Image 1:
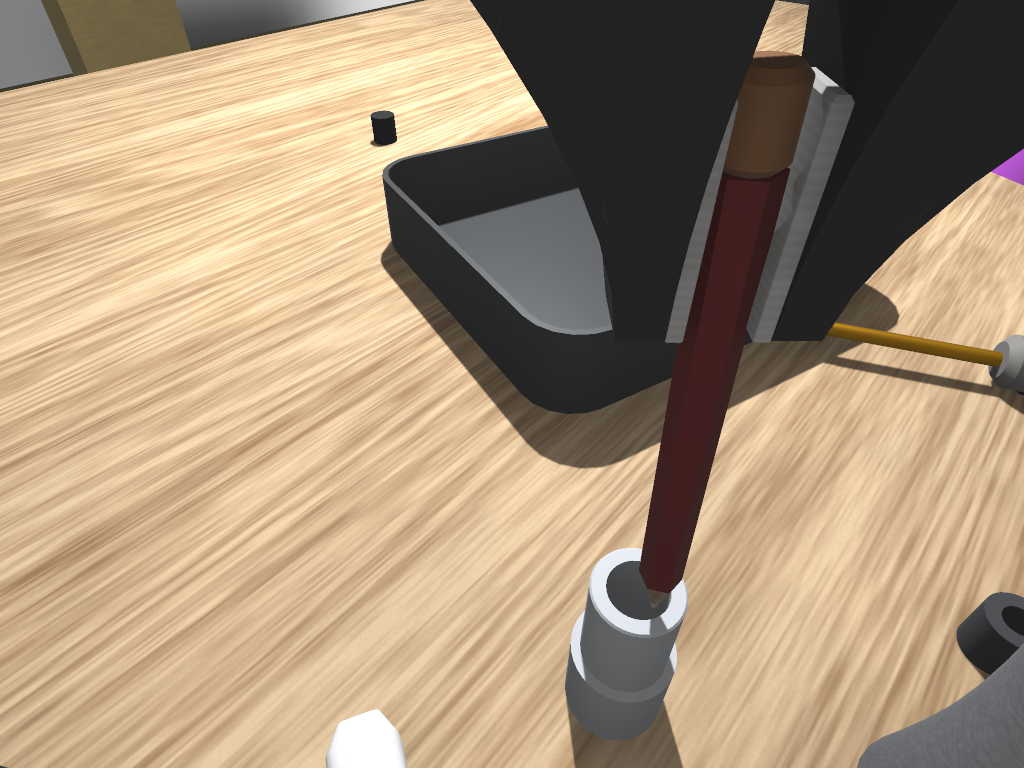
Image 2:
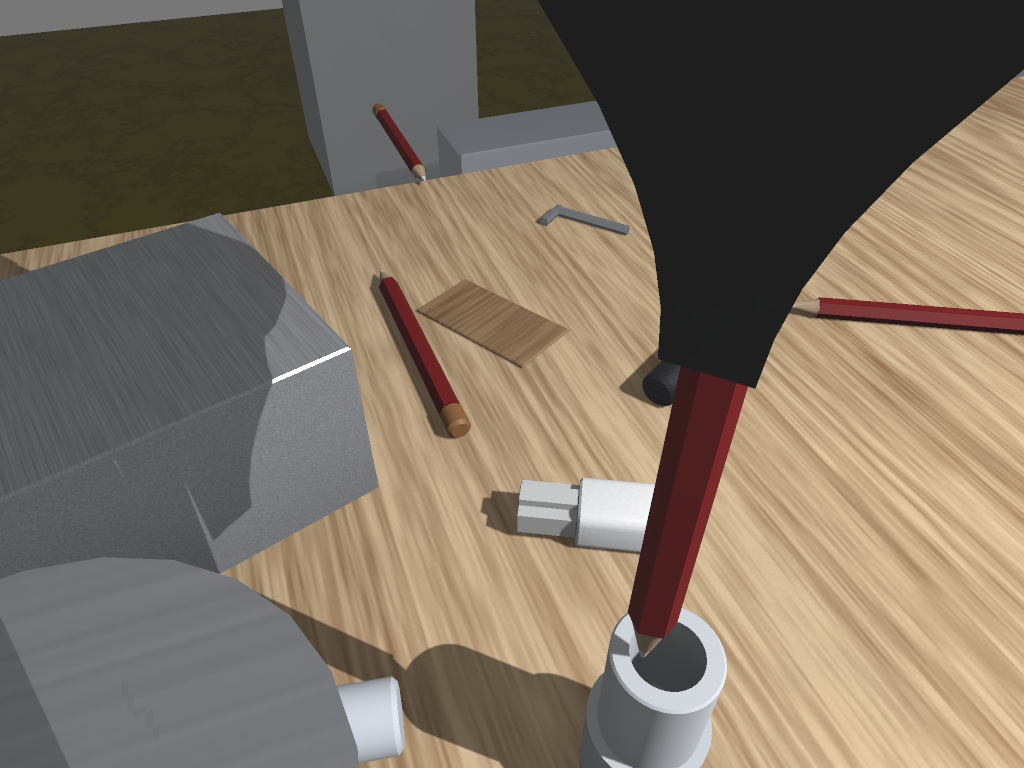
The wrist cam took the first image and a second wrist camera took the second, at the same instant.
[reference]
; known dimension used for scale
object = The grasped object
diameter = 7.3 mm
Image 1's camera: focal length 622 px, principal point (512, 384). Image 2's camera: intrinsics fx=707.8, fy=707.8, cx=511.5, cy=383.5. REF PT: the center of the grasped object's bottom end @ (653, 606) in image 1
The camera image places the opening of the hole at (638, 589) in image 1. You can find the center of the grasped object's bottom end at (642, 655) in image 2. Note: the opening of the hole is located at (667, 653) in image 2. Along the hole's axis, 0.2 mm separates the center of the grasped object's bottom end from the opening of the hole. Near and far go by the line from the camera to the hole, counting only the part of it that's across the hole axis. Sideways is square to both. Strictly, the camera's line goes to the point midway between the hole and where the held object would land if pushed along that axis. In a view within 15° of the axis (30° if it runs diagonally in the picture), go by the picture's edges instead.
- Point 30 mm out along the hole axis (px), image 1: (665, 488)
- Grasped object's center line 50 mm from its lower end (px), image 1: (695, 411)
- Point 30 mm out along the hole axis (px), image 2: (701, 540)
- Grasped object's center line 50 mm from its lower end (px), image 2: (702, 420)
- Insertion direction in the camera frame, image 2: [0.00, 0.74, 0.67]
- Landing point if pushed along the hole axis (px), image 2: (642, 656)
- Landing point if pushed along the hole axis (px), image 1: (653, 606)

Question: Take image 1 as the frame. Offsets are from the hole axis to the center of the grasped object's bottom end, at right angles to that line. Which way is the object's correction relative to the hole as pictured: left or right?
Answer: Left

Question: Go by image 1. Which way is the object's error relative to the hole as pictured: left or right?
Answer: Right

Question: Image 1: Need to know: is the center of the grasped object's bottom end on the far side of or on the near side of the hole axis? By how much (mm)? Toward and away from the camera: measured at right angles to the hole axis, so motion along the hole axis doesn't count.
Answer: Near side, 2.3 mm

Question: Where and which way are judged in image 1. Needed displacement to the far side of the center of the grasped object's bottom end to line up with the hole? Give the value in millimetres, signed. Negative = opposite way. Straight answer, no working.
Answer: +2.3

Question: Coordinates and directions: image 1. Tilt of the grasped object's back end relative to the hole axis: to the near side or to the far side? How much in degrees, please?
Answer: Near side, 1 deg

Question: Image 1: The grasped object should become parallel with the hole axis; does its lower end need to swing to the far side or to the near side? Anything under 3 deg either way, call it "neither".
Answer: neither

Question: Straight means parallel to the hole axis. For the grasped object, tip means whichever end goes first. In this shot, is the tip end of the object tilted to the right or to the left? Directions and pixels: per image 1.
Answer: It's tilted to the right.

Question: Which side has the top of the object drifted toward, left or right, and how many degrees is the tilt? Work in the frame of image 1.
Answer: Left, 2°

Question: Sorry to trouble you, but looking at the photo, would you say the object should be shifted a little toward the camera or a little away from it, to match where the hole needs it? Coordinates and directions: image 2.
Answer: away
